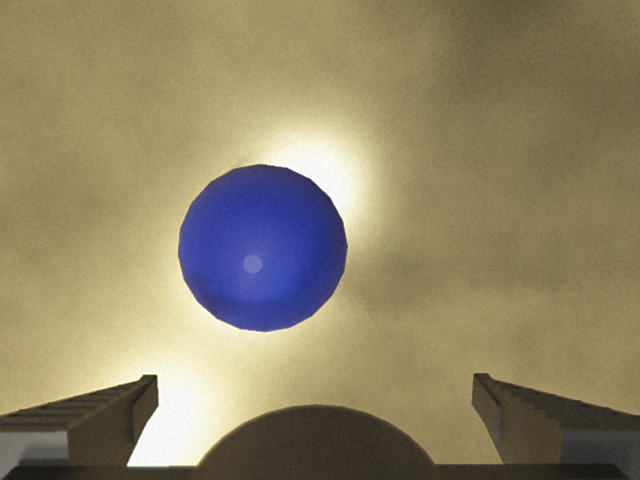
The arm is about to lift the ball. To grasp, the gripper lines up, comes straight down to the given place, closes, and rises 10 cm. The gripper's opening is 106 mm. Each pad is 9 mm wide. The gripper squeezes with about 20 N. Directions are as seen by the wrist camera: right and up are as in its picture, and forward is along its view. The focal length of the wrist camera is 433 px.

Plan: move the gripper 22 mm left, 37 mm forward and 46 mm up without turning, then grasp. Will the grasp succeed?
Yes.

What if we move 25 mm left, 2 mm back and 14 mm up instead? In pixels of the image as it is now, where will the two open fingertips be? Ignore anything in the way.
(80, 351) and (398, 350)
